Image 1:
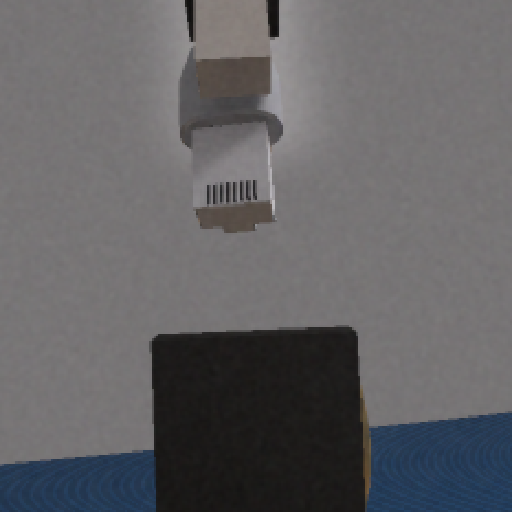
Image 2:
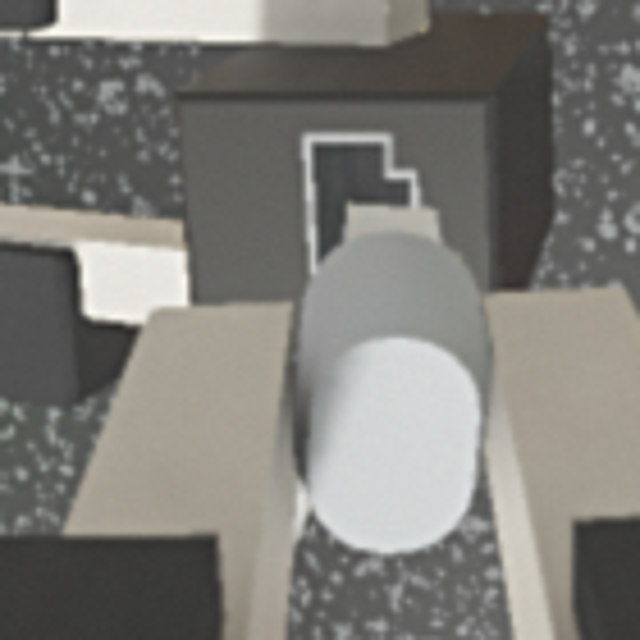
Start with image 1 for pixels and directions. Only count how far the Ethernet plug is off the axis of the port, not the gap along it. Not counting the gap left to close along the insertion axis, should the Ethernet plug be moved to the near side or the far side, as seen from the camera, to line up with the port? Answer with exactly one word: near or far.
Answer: near
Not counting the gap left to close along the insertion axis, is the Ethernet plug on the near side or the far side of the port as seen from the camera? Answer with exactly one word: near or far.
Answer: far
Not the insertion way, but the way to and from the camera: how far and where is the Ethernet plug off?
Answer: 7.6 mm too far from the camera
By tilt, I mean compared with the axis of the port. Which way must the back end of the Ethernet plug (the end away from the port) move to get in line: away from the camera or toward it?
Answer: Toward it
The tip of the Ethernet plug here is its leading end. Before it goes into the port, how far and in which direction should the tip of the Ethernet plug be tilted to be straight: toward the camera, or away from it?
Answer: 12° away from the camera
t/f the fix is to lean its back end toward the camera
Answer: true
